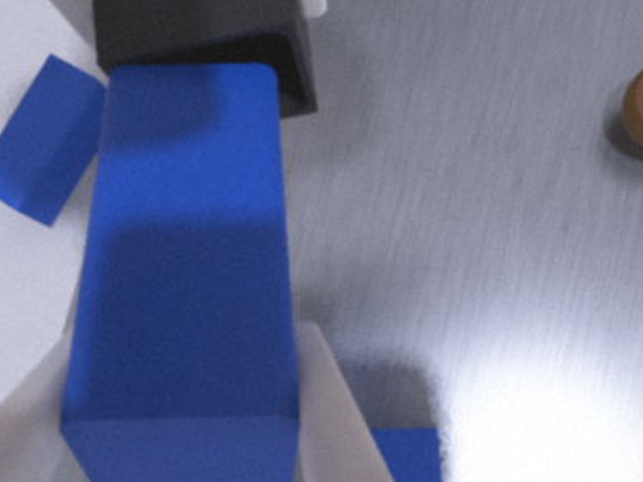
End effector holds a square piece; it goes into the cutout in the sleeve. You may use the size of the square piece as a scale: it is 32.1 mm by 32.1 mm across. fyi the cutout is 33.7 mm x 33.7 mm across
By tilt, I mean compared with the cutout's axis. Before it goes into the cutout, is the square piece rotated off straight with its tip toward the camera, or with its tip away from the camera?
It's rotated with its tip away from the camera.
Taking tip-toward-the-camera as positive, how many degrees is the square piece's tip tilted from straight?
-24 degrees
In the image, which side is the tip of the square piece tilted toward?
Right
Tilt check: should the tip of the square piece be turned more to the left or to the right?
left
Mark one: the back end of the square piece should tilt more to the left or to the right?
right
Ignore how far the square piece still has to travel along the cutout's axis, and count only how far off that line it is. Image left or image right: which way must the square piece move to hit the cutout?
Image right
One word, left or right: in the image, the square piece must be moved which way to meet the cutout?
right
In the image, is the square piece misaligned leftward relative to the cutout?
Yes
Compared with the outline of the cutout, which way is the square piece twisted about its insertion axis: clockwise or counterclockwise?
It's twisted clockwise.
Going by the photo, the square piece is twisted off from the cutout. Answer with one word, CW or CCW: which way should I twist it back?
CCW
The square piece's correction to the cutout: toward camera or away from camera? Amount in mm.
Toward camera, 1.8 mm.
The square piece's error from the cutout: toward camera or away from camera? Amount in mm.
Away from camera, 1.8 mm.
